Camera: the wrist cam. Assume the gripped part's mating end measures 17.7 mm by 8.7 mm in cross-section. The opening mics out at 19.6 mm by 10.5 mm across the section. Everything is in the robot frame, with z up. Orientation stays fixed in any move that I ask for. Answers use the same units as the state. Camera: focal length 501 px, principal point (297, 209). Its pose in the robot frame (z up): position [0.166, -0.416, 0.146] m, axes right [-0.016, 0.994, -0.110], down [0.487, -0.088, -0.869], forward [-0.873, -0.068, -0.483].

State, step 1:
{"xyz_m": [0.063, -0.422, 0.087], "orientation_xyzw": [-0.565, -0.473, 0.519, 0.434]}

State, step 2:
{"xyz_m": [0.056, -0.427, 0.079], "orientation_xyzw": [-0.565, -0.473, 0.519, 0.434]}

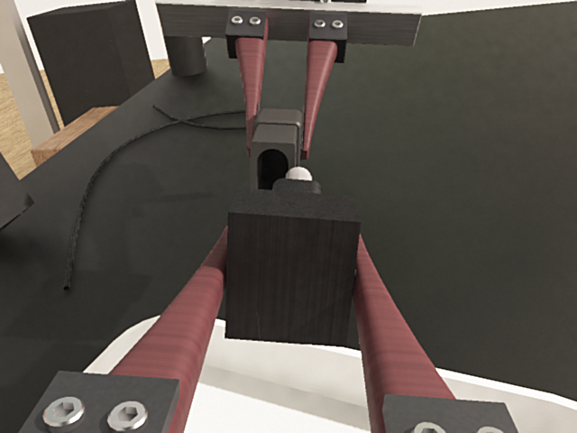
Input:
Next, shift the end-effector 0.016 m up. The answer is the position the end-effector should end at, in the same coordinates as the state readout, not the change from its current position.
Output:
[0.056, -0.427, 0.095]
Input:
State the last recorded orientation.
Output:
[-0.565, -0.473, 0.519, 0.434]
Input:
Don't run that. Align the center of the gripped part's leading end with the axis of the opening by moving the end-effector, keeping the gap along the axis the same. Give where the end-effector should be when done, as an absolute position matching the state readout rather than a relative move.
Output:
[0.056, -0.435, 0.084]
